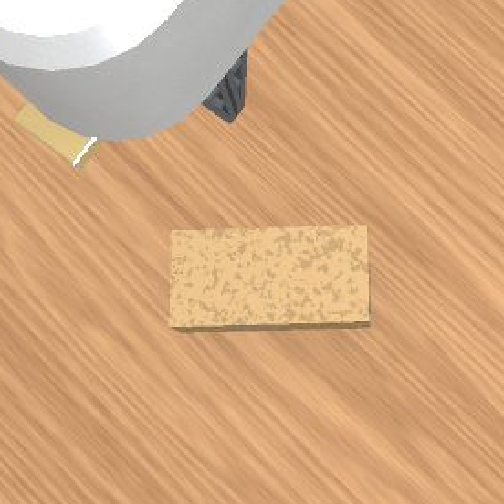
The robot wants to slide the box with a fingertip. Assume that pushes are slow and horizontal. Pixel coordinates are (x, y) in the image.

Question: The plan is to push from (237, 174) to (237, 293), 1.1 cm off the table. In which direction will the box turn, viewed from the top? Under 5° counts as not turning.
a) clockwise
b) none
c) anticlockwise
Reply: c
